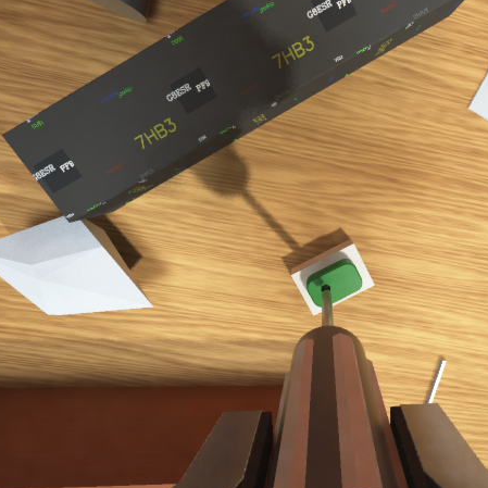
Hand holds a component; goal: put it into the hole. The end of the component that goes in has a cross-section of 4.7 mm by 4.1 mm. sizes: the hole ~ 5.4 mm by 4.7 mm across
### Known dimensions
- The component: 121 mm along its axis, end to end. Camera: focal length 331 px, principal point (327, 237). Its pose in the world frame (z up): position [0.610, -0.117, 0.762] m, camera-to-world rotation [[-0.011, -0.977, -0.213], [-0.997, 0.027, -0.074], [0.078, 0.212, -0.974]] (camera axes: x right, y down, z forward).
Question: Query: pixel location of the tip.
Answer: (326, 293)

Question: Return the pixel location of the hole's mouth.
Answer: (325, 288)

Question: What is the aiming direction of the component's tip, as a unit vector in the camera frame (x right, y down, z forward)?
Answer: [-0.01, -0.15, 0.99]

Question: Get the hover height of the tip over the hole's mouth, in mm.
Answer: 6.3 mm

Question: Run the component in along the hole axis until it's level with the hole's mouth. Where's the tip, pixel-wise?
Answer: (325, 289)

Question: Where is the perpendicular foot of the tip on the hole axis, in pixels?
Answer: (326, 293)

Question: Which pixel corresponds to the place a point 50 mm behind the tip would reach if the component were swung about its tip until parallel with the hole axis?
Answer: (337, 350)

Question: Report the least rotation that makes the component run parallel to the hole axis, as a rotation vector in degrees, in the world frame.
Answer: [4, -4, 0]

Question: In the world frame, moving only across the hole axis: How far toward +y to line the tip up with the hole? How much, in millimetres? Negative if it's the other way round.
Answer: -0.1

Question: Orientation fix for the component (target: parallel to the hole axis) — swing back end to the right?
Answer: Yes

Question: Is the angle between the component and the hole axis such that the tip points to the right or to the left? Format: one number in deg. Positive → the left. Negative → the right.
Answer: -3

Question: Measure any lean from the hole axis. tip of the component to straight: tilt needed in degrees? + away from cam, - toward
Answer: -4°

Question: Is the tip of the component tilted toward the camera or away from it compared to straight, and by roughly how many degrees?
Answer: Away from the camera, 4°

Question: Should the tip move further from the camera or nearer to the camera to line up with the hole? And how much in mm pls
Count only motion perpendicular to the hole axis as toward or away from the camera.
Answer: 0.0 mm

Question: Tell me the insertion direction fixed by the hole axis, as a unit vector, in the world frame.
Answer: [0.00, 0.00, -1.00]

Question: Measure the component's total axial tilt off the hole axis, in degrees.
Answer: 5°
